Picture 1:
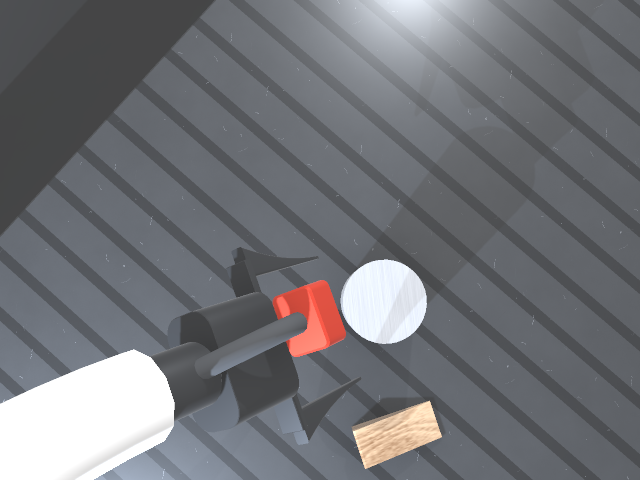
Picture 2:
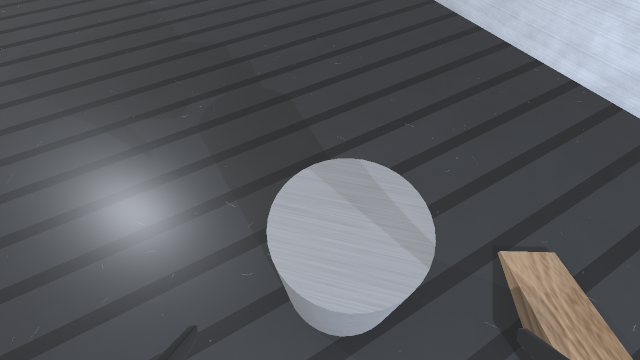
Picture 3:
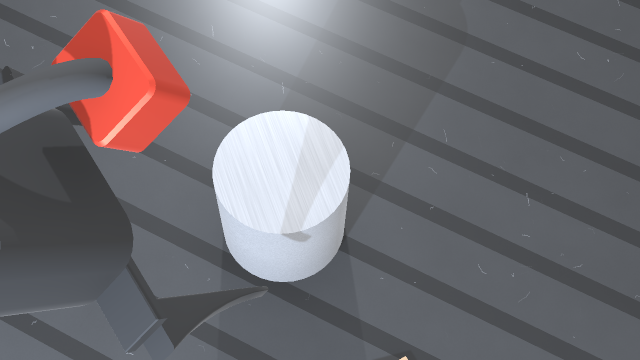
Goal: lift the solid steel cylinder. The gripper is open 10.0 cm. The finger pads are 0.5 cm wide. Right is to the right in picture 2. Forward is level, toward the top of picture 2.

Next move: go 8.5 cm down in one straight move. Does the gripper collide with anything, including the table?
Yes.
